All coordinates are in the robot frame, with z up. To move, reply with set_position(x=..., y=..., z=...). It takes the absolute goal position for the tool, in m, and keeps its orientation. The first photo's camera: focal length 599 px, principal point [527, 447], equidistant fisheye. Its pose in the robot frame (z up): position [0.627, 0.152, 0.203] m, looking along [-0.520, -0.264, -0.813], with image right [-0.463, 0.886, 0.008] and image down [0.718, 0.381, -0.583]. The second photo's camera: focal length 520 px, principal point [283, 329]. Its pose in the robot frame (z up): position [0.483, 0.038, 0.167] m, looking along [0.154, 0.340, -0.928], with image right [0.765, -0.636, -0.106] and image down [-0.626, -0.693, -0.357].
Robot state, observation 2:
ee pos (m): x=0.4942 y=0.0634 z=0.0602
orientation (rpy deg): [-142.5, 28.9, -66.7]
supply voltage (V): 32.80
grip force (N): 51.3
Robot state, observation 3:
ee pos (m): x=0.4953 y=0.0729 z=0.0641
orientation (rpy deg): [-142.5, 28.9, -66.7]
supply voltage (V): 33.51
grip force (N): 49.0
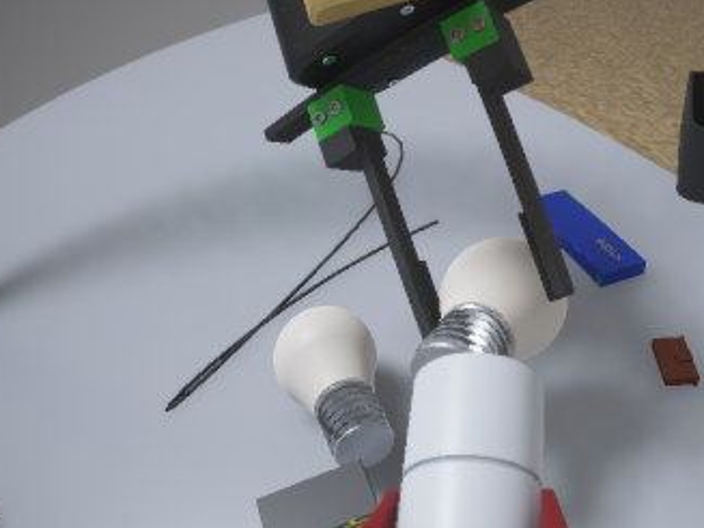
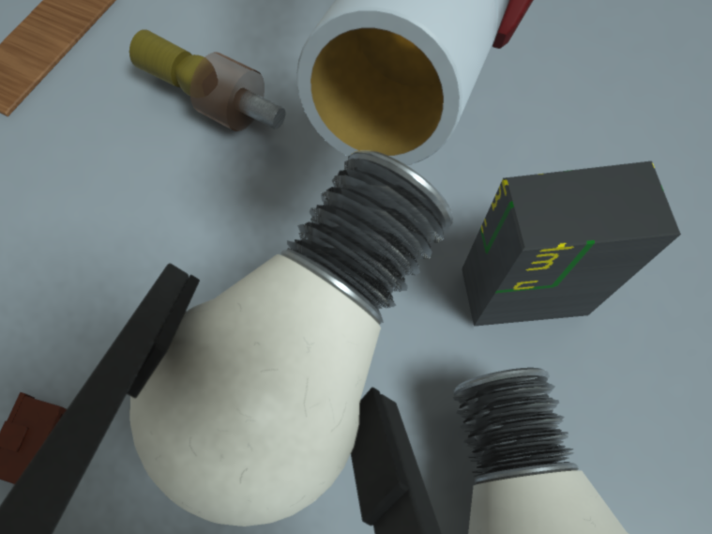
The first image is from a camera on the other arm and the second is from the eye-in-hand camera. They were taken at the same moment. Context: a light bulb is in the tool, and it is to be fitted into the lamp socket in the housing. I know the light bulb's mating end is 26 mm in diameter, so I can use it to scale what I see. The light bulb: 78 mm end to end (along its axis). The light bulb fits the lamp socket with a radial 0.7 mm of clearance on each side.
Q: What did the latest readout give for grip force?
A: 49.0 N
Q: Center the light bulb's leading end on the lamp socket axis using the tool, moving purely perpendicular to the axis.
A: set_position(x=0.4924, y=0.0834, z=0.0757)
